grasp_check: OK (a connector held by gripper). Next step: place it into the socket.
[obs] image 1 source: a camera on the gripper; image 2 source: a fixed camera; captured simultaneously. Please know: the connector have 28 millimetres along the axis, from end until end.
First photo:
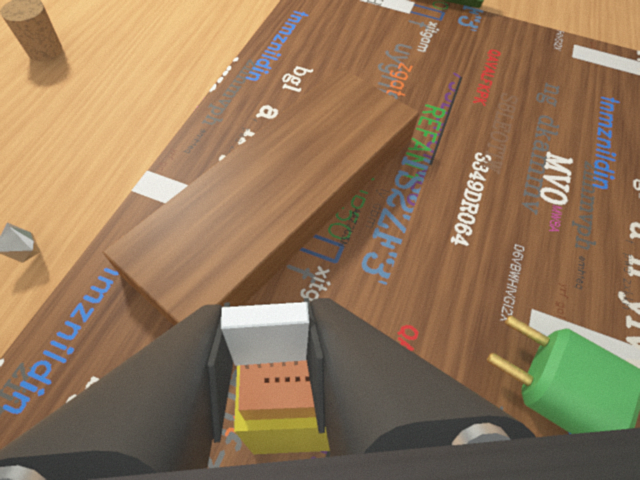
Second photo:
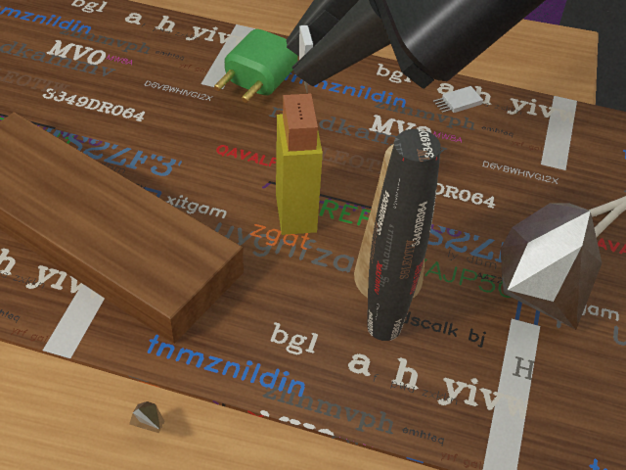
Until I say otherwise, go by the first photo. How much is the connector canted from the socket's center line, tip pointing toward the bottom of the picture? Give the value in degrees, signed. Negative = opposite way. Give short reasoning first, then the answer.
Tip at (271, 365)
20 mm back along its center line: (267, 331)
If it were straight, that would be at (265, 333)
The difference has a component of 1.9 px toward the top of the picture
At about 5.57 px/mm, that's 1.9 / 5.57 = 0.3 mm
Its back end leans asin(0.3 / 20) = 1° that way, so its tip points toward the bottom of the picture
Final answer: 1
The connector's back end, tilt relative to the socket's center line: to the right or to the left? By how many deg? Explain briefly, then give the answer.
Tip at (271, 365)
20 mm back along its center line: (267, 331)
If it were straight, that would be at (265, 333)
The difference has a component of 1.4 px to the right
At about 5.79 px/mm, that's 1.4 / 5.79 = 0.2 mm
Its back end leans asin(0.2 / 20) = 1° that way, so its tip points to the left
Final answer: right, 1°
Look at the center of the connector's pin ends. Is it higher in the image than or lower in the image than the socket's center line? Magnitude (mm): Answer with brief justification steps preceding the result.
Tip at (271, 365), socket at (287, 379)
Gap along the axis ≈ 18.1 mm
Pushed straight in, it lands at (275, 385)
Its miss has a component of 6.1 px toward the bottom of the picture
Scale that way ≈ 4.14 px/mm
Offset = 6.1 / 4.14 = 1.5 mm
Final answer: lower, 1.5 mm
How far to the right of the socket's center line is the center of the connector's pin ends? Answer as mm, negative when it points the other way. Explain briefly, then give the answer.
Tip at (271, 365), socket at (287, 379)
Gap along the axis ≈ 18.1 mm
Pushed straight in, it lands at (275, 385)
Its miss has a component of 11.7 px to the left
Scale that way ≈ 4.06 px/mm
Offset = 11.7 / 4.06 = 2.9 mm
Final answer: -2.9
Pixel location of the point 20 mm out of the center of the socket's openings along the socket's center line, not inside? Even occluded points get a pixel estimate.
(285, 355)
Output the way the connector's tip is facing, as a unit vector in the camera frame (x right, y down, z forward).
[-0.05, 0.53, 0.85]
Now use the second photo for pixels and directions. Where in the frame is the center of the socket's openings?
(300, 110)
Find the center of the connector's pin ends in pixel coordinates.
(305, 85)
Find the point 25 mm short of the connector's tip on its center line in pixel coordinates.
(306, 39)
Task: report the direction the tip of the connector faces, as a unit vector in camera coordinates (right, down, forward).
[-0.03, 0.65, 0.76]
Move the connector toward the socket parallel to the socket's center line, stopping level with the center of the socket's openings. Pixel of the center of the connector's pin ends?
(303, 115)
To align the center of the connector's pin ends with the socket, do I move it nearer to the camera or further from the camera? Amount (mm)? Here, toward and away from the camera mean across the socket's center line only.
further, 2.7 mm
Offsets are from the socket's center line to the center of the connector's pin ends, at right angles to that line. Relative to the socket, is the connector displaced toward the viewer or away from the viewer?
Toward the viewer
